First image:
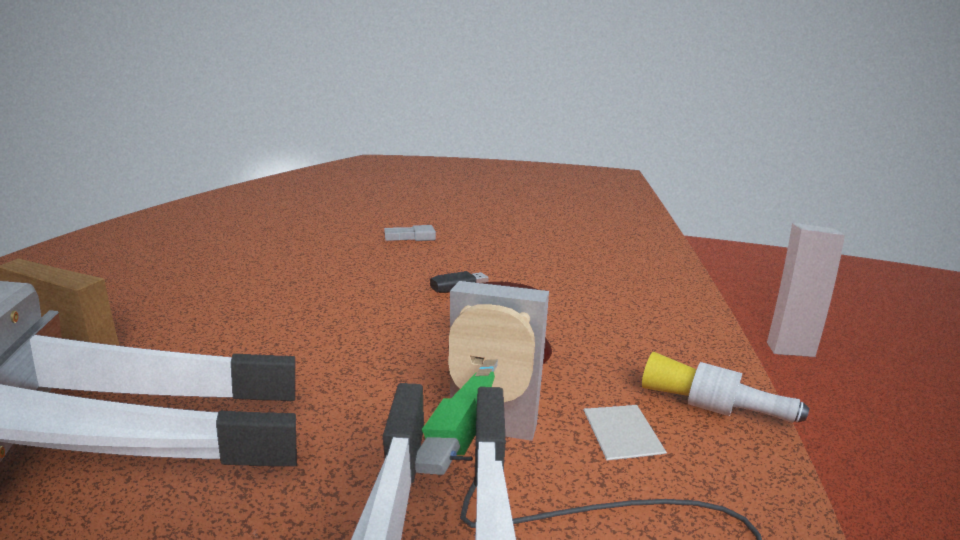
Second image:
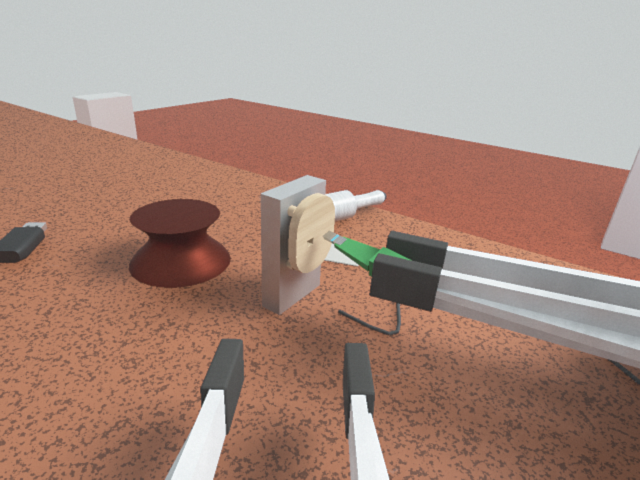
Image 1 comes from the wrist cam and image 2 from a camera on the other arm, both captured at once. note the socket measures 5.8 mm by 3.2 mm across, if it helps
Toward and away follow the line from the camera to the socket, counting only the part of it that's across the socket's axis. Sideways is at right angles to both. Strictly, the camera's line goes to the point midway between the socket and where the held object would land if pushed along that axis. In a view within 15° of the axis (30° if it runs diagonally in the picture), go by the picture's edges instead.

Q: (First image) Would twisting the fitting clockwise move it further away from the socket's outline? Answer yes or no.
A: No
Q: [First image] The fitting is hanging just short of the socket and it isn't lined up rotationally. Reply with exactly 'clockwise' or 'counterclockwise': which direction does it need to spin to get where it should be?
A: clockwise
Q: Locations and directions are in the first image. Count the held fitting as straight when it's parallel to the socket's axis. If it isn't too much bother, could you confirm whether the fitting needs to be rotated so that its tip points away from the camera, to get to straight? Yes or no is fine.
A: Yes
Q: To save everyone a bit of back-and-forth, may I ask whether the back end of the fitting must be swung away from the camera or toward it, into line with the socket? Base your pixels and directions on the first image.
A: Toward
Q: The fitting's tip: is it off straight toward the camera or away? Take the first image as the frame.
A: Toward, by 6.4°.
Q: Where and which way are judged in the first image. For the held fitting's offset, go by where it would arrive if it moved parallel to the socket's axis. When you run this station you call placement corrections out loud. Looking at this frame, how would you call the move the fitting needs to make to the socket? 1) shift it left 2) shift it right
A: 1
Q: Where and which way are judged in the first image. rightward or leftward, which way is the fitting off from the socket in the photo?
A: rightward
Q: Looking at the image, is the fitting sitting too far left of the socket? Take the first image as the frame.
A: No
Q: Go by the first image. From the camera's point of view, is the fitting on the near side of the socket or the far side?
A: The near side.
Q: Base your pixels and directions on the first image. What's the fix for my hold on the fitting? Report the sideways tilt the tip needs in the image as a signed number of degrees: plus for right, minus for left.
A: -2.8°
